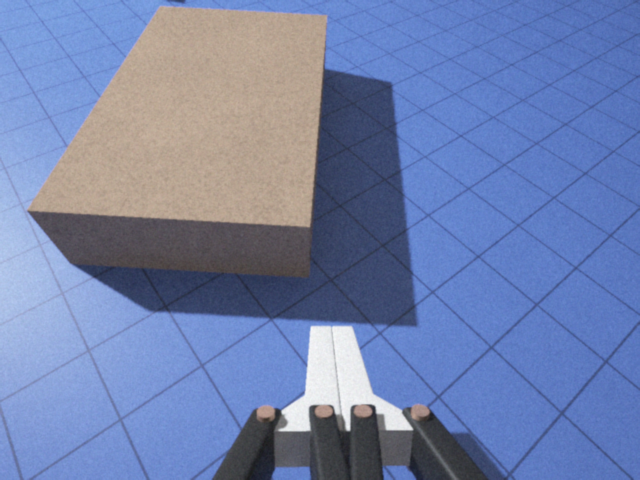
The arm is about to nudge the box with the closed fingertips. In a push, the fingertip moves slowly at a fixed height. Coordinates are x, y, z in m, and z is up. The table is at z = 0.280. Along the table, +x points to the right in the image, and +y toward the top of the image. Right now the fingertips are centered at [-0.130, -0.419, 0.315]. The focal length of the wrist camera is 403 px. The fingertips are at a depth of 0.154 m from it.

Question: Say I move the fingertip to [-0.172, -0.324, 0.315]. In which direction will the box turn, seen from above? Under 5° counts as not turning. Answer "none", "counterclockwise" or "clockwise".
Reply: none

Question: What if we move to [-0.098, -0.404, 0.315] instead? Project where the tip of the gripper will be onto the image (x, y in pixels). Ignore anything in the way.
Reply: [408, 305]

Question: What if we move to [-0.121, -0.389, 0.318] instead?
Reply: [351, 270]

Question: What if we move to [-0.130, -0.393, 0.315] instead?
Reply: [330, 281]
